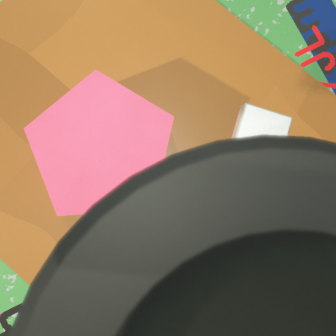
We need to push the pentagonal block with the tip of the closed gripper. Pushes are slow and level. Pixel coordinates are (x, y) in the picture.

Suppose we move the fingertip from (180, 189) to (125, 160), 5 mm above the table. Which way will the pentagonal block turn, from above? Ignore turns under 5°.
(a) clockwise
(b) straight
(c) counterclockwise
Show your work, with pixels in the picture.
In the picture, it goes mostly left.
The center of mass is at (104, 149).
The push's line passes through the center of mass.
Pushing left, through the center of mass, slides it with almost no turn.
Answer: b
